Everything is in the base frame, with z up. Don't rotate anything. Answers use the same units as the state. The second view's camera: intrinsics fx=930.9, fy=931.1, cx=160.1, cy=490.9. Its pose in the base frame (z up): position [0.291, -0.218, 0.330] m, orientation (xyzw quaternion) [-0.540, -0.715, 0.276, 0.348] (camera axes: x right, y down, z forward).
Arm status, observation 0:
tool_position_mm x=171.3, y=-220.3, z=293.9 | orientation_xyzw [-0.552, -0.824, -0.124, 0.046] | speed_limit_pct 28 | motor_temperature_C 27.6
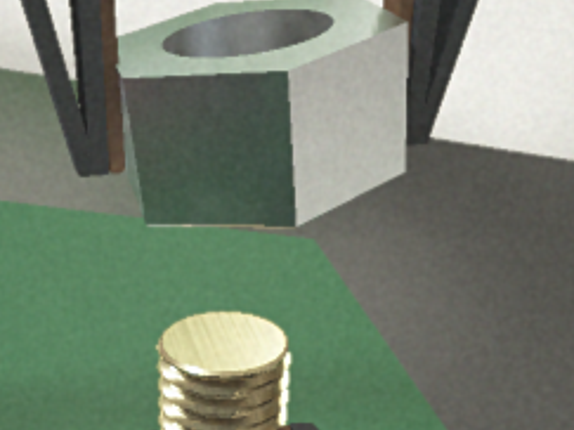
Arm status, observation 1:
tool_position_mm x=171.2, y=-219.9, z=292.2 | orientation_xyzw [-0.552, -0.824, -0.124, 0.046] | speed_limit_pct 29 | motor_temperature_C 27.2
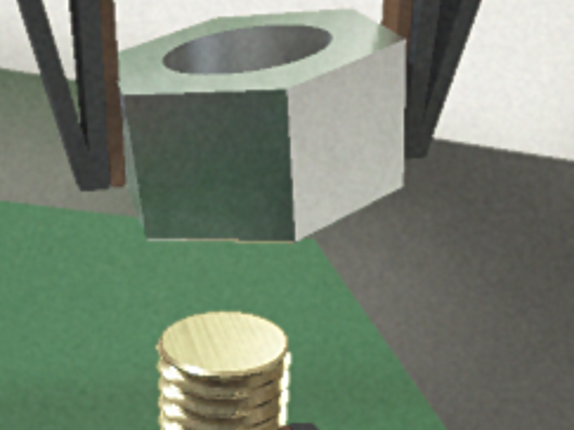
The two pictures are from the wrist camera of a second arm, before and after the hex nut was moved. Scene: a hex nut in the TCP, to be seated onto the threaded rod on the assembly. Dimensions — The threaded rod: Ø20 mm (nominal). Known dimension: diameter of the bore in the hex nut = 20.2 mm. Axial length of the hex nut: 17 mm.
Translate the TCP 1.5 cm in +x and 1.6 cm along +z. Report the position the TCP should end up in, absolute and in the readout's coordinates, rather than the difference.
x=186.2, y=-219.9, z=308.2

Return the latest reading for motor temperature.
27.2 C

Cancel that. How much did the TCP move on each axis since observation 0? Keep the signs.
x=-0.1, y=0.4, z=-1.7
